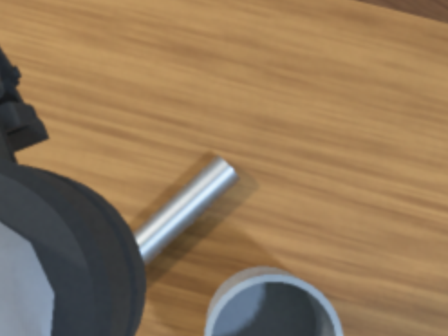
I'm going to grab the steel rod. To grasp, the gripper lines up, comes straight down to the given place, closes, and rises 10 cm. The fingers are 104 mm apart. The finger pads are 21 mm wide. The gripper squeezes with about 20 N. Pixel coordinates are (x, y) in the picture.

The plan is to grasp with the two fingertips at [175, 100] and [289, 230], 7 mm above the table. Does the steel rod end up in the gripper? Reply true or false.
true
